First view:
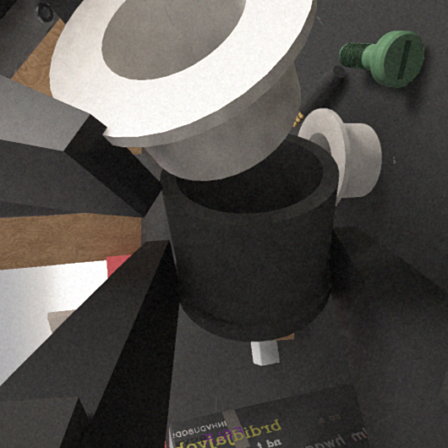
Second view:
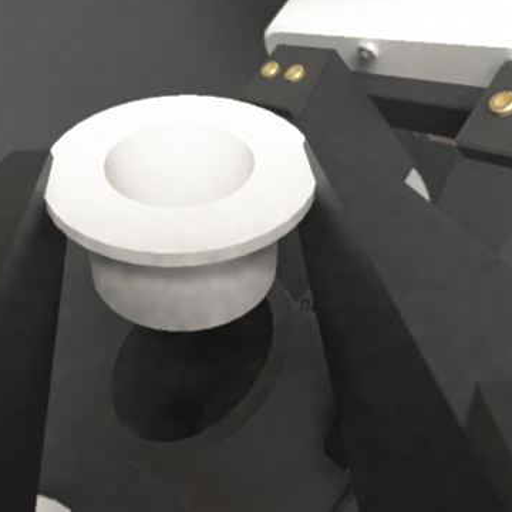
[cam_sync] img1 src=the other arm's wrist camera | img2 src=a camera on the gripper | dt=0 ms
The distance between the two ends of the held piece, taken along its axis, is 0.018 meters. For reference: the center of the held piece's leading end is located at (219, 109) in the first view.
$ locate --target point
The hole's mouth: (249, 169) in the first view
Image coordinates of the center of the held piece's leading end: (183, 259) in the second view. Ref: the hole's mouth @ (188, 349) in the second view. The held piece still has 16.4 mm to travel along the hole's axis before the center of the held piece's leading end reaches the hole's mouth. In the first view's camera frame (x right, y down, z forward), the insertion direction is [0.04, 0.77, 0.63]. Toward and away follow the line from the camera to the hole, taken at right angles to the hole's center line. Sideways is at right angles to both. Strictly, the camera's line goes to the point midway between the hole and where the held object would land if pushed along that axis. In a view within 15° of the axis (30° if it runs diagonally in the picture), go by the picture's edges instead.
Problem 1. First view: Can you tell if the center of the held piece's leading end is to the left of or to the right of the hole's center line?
Left
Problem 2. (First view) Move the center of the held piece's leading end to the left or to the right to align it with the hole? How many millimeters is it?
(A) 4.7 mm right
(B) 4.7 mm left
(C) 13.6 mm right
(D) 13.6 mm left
A
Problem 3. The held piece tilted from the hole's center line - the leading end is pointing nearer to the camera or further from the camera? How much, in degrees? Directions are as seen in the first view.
25 deg further
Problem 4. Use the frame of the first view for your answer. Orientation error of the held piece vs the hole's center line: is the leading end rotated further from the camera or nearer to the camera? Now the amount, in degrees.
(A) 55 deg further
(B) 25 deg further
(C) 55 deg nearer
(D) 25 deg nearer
B
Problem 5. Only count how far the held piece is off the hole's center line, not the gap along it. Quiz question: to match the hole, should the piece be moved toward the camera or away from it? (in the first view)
Away from it
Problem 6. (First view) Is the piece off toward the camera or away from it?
toward
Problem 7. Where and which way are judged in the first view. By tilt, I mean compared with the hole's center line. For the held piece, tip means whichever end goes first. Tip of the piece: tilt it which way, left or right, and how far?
16° to the left
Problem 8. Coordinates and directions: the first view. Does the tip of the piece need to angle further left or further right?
Further left
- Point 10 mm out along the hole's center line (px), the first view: (247, 124)
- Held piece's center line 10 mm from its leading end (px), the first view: (195, 64)
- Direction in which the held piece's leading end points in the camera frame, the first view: [0.30, 0.41, 0.86]
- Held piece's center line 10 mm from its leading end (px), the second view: (181, 206)
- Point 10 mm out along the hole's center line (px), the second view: (155, 313)
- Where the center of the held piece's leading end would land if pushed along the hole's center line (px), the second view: (237, 323)
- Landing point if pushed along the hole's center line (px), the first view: (226, 191)
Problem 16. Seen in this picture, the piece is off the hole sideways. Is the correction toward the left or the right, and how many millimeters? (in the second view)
Toward the left, 8.5 mm
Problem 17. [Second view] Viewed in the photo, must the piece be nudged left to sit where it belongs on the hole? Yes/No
Yes
